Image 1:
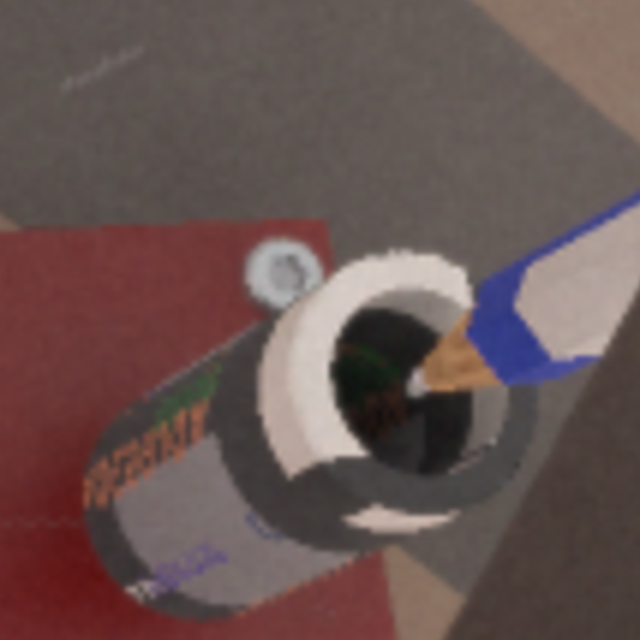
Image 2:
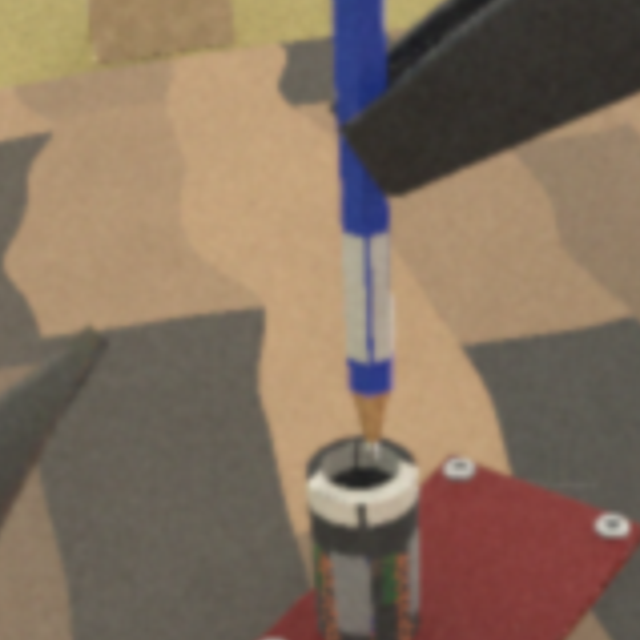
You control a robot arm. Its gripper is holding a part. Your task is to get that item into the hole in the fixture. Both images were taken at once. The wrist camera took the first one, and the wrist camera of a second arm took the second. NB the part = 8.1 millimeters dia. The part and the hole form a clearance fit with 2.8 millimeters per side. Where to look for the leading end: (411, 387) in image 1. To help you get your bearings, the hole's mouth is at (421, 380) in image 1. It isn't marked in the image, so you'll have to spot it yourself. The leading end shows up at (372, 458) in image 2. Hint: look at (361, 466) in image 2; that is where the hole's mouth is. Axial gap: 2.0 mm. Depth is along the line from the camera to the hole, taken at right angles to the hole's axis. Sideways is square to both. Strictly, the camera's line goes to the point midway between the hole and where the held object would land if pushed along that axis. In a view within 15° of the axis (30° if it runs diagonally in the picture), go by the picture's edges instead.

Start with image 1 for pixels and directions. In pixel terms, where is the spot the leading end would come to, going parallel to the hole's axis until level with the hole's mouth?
(397, 395)

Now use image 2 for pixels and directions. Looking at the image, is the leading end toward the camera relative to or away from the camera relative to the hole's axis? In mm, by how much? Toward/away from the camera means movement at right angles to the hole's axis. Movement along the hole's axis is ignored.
toward, 0.5 mm

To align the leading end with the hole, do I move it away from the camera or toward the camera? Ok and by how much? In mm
away, 0.5 mm

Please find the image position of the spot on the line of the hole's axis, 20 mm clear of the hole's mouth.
(355, 367)

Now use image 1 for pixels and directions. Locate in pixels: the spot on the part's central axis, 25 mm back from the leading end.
(599, 288)

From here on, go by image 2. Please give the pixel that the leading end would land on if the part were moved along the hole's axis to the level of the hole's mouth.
(373, 467)

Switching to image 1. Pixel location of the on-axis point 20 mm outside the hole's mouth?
(568, 300)

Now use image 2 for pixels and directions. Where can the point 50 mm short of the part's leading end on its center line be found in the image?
(364, 187)

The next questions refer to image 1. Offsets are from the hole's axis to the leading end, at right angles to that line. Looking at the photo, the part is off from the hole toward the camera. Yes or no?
Yes

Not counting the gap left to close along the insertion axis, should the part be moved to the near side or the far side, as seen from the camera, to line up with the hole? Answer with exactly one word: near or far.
far
